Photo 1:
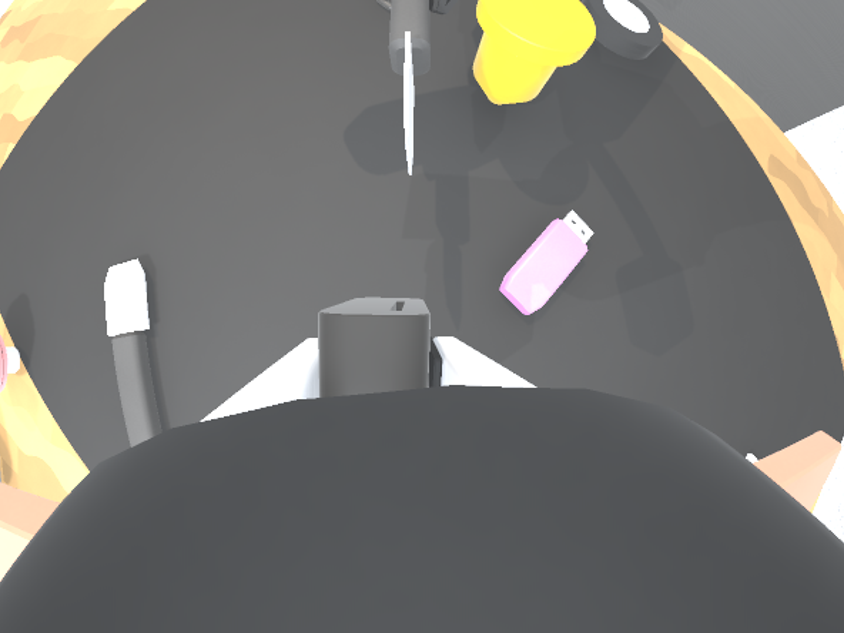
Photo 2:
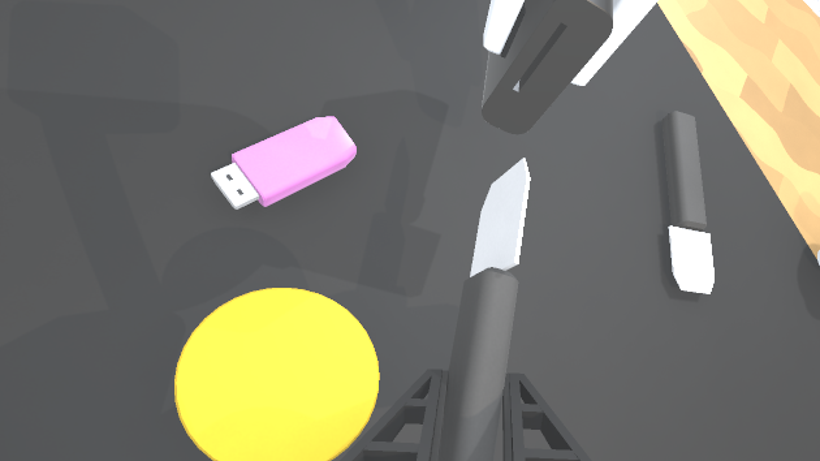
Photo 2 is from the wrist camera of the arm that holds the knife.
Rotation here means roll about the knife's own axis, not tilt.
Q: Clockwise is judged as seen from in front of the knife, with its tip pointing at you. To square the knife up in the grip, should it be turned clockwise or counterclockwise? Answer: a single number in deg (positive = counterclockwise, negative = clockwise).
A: -26.8
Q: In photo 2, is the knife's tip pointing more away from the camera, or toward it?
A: away
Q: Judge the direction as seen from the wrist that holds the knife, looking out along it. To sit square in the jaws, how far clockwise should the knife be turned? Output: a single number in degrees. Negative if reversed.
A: -26.8
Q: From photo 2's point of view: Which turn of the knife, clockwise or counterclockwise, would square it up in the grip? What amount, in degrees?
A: 26.8° counterclockwise
